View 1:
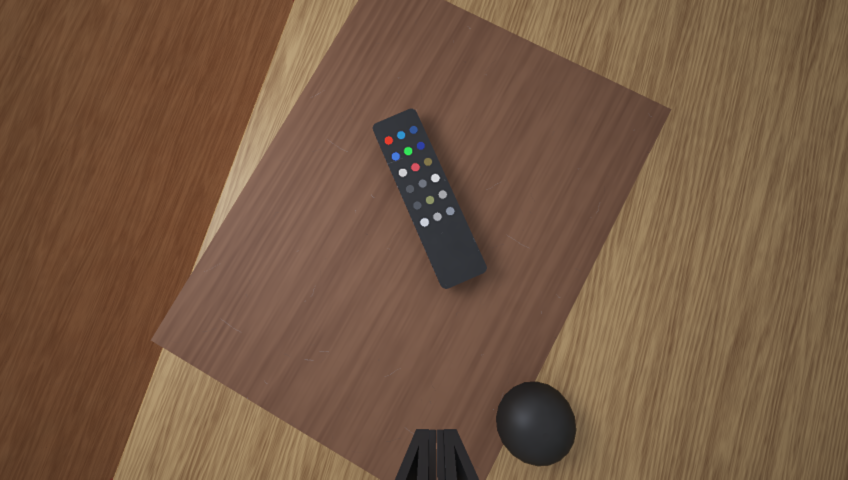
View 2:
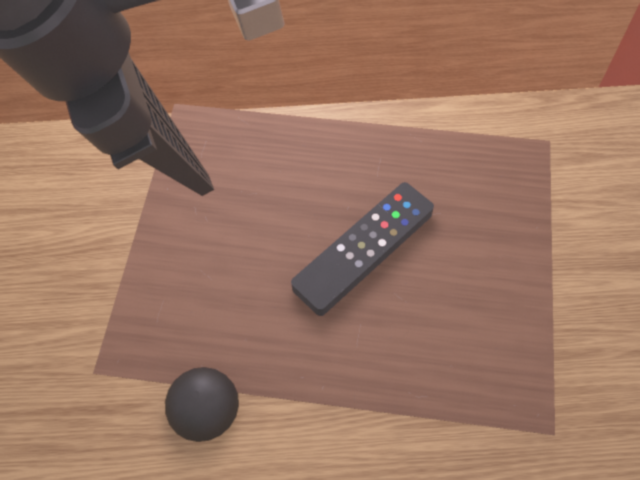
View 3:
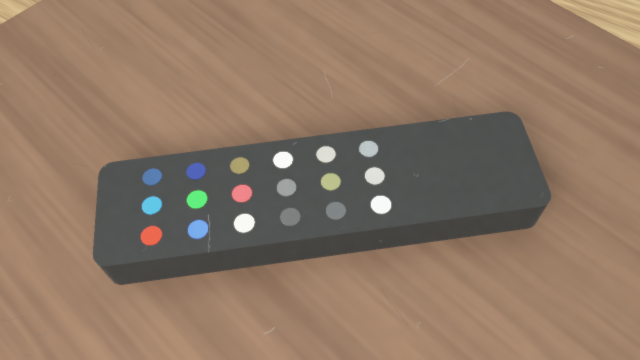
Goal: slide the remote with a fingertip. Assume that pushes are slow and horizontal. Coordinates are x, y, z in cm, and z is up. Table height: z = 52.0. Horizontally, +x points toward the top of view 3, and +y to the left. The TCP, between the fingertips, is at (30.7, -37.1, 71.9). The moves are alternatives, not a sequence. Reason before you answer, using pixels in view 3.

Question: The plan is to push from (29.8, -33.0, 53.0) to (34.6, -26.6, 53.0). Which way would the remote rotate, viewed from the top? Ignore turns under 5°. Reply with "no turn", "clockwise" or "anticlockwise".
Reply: Center of mass: (320, 195)
Path: (576, 289) to (378, 170)
Looking along the push, its line passes 2.1 cm right of the center of mass.
Pushing on the right turns it counterclockwise.
Answer: anticlockwise

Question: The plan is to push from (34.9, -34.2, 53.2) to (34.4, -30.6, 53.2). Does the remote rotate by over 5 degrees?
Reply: Center of mass: (320, 195)
Path: (581, 158) to (484, 170)
Looking along the push, its line passes 0.1 cm left of the center of mass.
That leaves almost no lever to turn it.
Answer: No.

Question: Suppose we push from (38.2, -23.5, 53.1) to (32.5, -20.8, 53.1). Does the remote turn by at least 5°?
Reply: Center of mass: (320, 195)
Path: (296, 96) to (217, 219)
Looking along the push, its line passes 2.8 cm right of the center of mass.
Pushing on the right turns it counterclockwise.
Answer: Yes.

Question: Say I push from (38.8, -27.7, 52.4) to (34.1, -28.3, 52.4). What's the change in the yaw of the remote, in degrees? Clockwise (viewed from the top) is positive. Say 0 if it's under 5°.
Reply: Center of mass: (320, 195)
Path: (396, 93) to (421, 189)
Looking along the push, its line passes 3.9 cm left of the center of mass.
Pushing on the left turns it clockwise.
Answer: 21
